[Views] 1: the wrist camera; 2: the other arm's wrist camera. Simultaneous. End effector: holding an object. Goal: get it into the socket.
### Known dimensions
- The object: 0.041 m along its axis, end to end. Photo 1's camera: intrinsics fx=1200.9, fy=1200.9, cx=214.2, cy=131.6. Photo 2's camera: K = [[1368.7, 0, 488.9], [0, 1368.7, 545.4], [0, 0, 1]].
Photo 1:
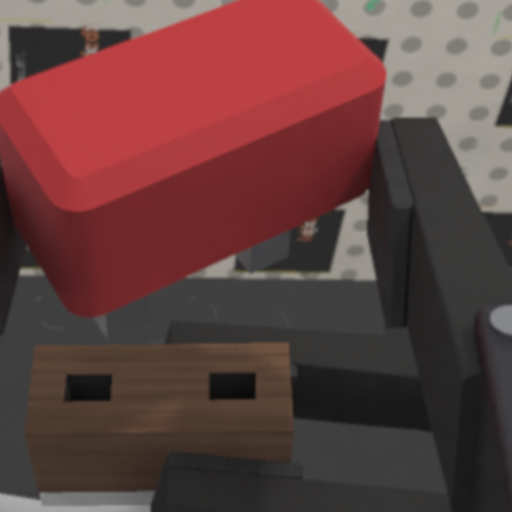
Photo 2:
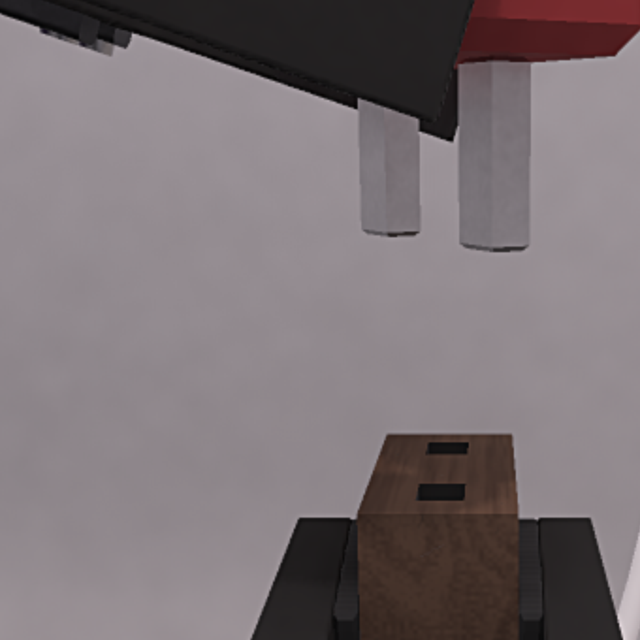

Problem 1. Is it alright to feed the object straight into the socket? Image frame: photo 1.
Not yet. Roll the object 30° clockwise, as seen from its rear end. Move the object 5.7 mm left and 0.6 mm away from the camera. Then push it straight in.
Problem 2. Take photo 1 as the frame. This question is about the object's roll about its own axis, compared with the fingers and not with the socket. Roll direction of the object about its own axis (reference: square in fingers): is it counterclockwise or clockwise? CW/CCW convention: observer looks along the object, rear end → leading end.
counterclockwise
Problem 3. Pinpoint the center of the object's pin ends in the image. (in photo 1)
(193, 289)
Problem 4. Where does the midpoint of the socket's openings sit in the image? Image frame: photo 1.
(160, 386)
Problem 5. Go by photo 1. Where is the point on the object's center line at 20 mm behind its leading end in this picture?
(193, 193)
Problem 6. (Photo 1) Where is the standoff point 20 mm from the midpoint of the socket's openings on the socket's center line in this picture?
(154, 308)
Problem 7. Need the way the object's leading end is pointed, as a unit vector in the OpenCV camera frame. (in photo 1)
[-0.01, 0.70, 0.71]
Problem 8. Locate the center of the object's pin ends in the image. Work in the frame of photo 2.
(438, 241)
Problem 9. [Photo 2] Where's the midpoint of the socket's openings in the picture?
(444, 468)
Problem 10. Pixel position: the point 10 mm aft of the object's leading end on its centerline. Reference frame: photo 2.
(437, 138)
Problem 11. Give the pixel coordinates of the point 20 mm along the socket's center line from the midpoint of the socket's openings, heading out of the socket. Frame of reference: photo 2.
(442, 283)
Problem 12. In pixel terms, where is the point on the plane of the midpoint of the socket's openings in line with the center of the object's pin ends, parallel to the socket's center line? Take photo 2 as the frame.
(441, 480)
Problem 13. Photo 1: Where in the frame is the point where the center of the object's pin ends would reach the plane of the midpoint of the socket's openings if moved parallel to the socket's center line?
(197, 387)
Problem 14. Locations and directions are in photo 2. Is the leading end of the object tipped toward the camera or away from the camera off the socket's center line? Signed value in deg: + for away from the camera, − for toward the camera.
1
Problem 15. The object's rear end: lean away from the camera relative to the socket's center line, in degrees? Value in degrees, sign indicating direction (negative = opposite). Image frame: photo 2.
-1
